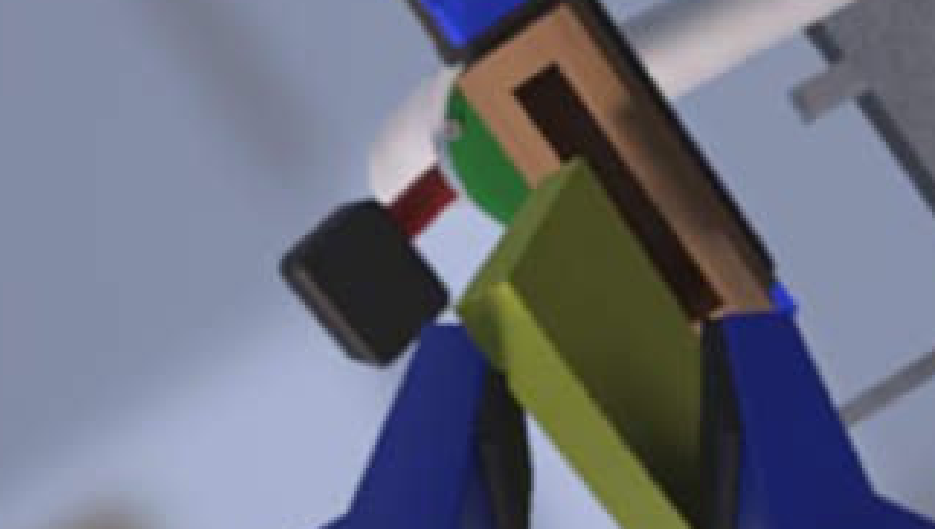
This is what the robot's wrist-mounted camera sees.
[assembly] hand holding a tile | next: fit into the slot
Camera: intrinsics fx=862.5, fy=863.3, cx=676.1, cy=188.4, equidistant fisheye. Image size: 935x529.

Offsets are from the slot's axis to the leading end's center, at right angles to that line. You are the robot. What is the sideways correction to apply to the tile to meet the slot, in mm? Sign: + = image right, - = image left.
-6 mm
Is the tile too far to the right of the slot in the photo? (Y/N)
Y
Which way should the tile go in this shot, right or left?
It should go left.
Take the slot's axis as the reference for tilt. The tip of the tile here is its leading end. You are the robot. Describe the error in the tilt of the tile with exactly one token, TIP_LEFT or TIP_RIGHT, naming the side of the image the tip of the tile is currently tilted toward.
TIP_RIGHT
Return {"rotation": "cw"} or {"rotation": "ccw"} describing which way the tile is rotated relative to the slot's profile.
{"rotation": "cw"}
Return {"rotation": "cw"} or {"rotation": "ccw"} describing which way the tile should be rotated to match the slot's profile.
{"rotation": "ccw"}
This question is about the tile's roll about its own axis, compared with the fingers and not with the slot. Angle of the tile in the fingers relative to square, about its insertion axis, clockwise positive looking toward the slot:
-30°
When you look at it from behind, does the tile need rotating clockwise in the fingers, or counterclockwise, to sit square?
clockwise
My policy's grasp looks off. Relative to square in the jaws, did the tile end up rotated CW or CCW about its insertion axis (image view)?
CCW
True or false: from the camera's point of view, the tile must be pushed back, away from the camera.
False
